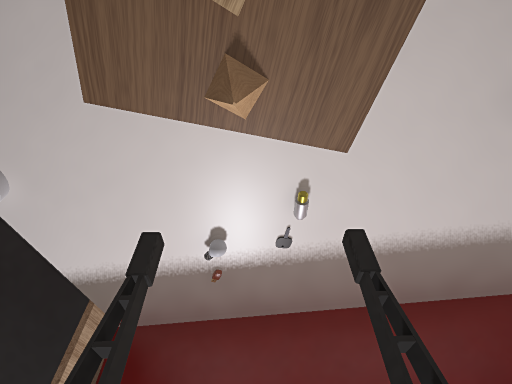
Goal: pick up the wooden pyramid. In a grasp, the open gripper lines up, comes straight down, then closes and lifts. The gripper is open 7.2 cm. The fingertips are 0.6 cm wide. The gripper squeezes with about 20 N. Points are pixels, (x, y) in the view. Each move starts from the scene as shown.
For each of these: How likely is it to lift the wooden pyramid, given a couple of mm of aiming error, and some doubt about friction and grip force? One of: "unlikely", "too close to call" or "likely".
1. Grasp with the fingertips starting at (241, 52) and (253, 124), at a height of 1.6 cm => unlikely
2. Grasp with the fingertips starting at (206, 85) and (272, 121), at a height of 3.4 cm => too close to call
